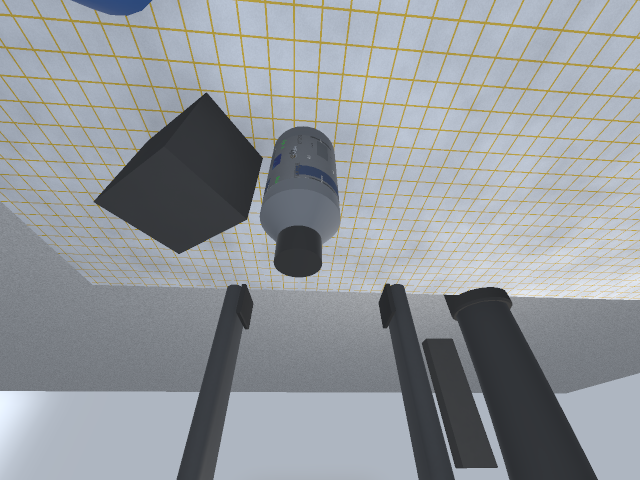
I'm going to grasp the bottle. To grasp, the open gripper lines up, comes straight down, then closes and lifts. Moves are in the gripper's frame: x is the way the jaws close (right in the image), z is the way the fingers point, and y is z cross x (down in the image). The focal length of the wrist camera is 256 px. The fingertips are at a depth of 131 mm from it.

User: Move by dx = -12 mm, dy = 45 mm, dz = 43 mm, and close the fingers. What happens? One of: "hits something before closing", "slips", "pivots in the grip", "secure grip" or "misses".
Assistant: misses

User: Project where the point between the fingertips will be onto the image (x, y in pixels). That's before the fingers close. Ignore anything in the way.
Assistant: (299, 272)
